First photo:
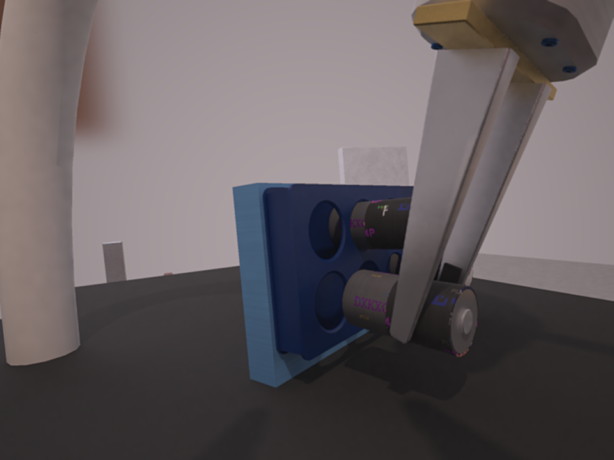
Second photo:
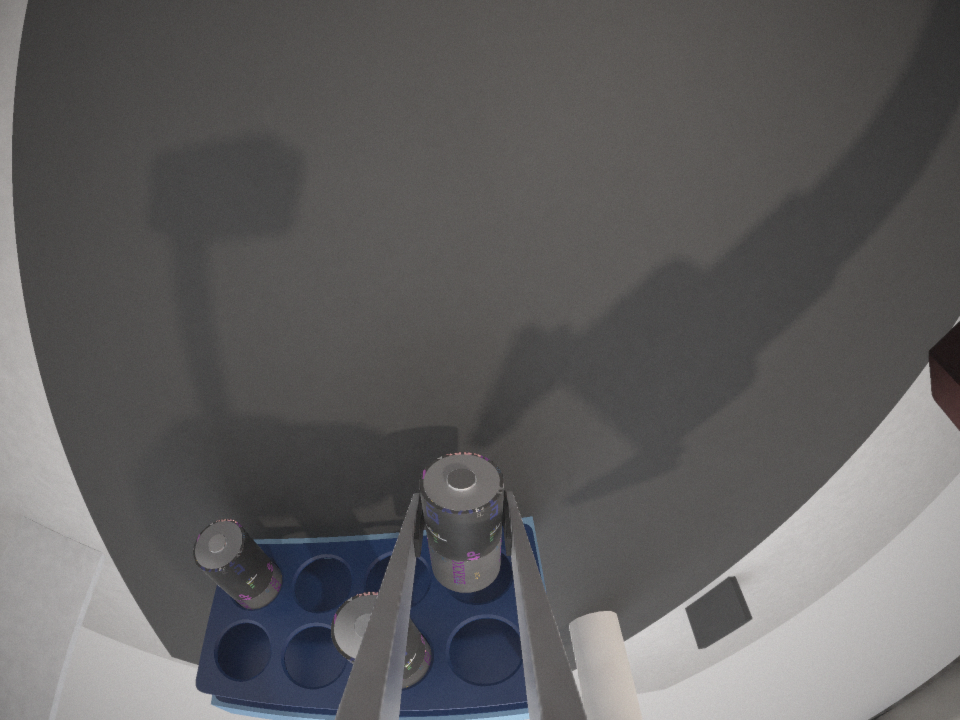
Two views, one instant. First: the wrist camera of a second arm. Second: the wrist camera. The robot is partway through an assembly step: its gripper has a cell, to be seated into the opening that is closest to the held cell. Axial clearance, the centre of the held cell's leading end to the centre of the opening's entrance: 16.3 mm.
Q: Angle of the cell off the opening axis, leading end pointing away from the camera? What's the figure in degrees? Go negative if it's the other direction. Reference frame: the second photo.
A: -3
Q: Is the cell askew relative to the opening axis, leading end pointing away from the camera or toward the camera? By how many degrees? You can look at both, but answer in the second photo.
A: Toward, 3 deg
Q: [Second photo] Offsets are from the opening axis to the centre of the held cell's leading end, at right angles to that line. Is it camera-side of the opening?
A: Yes.
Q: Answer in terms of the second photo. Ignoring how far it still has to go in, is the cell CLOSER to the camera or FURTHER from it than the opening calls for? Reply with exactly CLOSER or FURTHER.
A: CLOSER
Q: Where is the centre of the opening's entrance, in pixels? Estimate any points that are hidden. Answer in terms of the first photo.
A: (333, 301)
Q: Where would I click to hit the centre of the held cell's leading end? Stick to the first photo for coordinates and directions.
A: (360, 297)
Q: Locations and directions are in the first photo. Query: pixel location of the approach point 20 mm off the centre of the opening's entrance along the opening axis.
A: (362, 304)
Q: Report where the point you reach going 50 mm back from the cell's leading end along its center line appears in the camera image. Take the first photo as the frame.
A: (442, 316)
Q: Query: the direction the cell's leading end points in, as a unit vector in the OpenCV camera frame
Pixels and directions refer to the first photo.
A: [-0.70, -0.05, 0.71]
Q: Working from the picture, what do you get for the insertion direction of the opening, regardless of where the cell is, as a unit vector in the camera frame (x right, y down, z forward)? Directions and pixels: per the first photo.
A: [-0.78, 0.03, 0.63]
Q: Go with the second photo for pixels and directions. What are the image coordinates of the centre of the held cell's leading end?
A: (466, 563)
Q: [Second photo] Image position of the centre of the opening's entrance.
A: (478, 572)
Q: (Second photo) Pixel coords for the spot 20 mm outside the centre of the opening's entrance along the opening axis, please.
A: (473, 554)
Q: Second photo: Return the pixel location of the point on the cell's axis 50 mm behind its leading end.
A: (462, 498)
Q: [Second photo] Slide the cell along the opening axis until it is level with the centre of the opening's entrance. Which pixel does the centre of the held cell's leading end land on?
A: (470, 578)
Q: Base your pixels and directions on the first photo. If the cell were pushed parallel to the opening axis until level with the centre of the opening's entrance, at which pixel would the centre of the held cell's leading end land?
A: (337, 295)
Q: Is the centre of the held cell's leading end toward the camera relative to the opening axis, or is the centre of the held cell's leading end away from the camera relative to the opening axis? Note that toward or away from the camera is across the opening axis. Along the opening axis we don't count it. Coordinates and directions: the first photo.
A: Away
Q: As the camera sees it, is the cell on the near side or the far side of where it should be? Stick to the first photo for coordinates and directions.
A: the far side
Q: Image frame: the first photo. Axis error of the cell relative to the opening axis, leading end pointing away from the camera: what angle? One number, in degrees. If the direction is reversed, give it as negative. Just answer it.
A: 5
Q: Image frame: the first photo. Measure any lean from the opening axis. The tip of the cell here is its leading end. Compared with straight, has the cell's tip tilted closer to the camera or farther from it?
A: Farther from the camera.
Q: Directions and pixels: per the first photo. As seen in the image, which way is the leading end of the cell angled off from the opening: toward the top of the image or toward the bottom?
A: top
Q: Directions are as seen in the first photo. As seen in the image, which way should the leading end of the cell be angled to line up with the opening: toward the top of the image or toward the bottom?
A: bottom
